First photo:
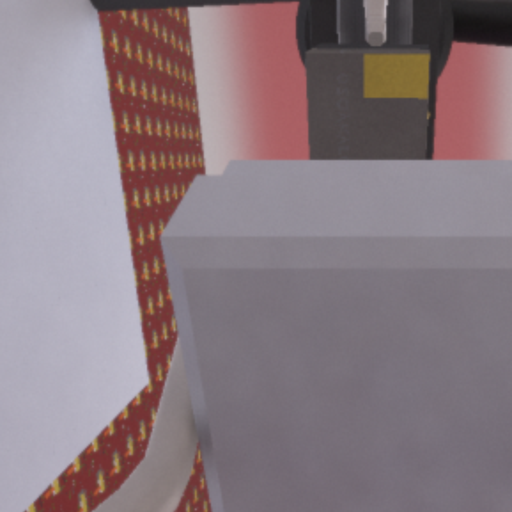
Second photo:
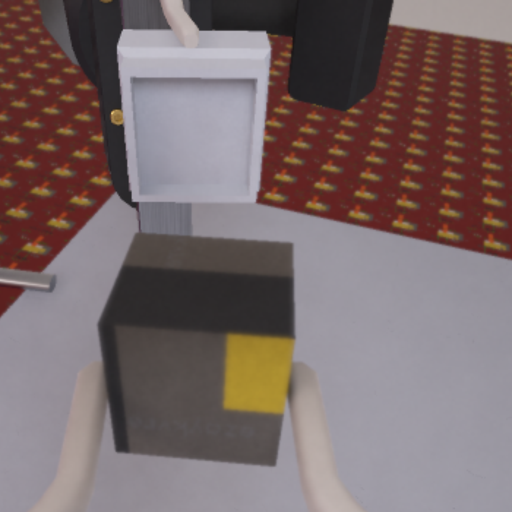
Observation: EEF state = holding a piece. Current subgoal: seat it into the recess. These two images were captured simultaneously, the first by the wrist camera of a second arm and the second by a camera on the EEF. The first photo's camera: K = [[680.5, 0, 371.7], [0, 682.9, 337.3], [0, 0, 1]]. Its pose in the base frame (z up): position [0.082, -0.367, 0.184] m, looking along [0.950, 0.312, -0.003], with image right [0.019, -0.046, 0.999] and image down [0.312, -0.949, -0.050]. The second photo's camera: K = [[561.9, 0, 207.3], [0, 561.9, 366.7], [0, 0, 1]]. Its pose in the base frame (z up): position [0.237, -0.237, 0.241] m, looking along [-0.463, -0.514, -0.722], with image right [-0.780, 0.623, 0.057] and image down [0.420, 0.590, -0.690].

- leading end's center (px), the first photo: (367, 118)
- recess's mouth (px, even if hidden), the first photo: (372, 284)
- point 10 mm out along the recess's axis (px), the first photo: (372, 247)
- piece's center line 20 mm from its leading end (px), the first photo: (373, 102)
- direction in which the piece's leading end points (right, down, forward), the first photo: [-0.06, 0.46, -0.89]
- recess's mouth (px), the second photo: (194, 140)
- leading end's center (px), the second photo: (212, 302)
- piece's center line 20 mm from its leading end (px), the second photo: (197, 389)
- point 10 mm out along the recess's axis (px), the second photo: (193, 160)
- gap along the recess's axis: 57.8 mm
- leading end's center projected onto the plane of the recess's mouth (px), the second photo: (208, 145)
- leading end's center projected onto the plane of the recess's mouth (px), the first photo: (364, 260)

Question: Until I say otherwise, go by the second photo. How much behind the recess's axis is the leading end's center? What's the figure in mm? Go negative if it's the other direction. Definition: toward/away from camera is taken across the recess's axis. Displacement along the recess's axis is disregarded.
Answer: 0.9

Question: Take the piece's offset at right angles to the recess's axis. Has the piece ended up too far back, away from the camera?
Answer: Yes

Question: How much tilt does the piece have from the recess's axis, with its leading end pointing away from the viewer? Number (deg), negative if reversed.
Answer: 4

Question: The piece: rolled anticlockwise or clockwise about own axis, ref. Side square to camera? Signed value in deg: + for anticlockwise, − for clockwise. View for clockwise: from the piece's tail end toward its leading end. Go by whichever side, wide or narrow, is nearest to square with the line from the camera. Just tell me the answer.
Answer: 7

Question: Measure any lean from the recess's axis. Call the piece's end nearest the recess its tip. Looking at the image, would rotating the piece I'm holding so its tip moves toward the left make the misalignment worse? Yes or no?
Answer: No

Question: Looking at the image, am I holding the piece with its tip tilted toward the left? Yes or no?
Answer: No

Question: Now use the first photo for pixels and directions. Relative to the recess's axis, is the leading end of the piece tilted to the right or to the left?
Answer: left

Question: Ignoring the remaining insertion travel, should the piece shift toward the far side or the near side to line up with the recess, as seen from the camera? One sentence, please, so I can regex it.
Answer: It should shift toward the far side.
